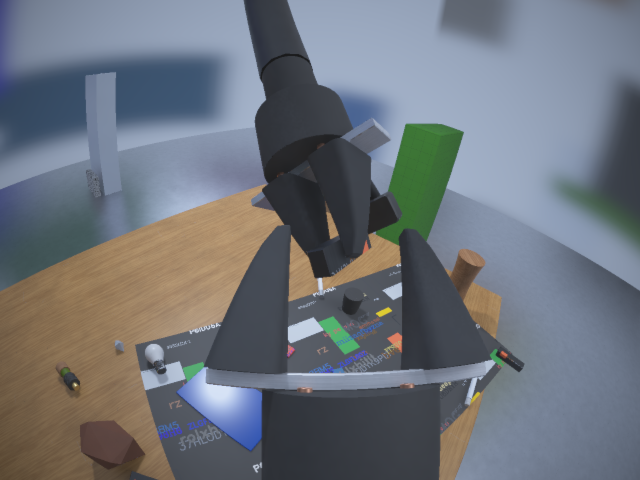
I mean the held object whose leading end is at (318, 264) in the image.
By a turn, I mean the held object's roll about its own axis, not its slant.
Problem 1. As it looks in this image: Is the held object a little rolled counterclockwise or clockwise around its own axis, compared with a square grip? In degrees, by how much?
12 deg clockwise
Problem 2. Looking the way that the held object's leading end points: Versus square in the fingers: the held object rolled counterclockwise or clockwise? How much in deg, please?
12 deg counterclockwise
